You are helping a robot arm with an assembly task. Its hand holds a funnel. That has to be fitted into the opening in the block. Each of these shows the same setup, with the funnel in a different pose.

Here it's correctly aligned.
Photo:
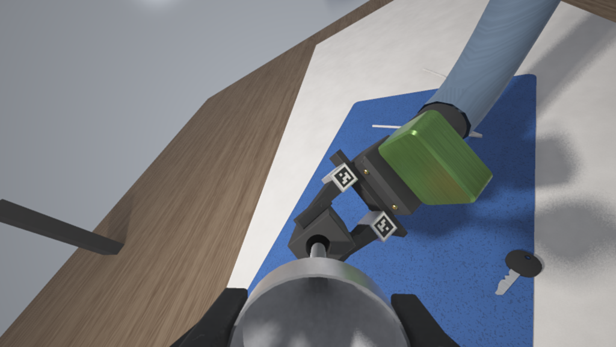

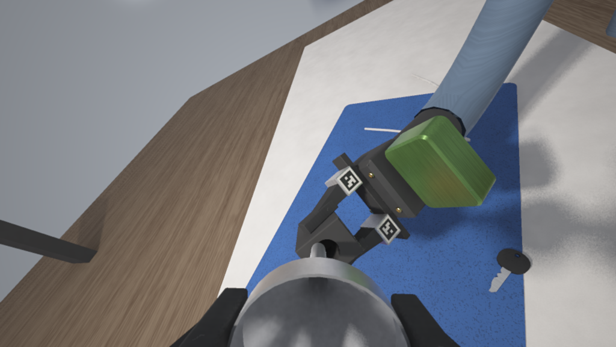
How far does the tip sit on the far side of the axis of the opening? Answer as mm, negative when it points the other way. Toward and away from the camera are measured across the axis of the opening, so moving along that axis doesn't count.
-4
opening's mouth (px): (327, 252)
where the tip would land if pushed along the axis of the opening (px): (318, 248)
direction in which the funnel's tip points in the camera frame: [0.05, -0.02, 1.00]
